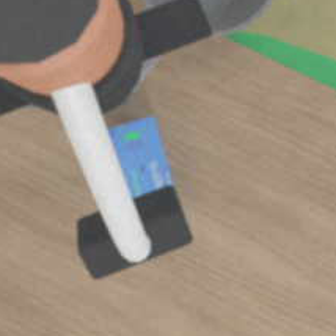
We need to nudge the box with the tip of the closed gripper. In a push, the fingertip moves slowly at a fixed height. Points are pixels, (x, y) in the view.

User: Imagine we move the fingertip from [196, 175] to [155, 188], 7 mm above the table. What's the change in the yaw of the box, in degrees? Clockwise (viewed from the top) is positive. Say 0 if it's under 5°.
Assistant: 30
